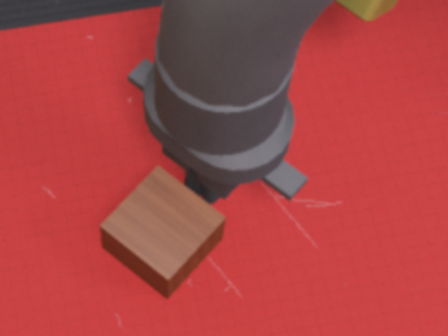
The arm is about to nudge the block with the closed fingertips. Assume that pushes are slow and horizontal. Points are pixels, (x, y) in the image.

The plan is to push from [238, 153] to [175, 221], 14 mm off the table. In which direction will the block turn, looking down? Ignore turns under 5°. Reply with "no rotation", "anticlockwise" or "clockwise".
no rotation
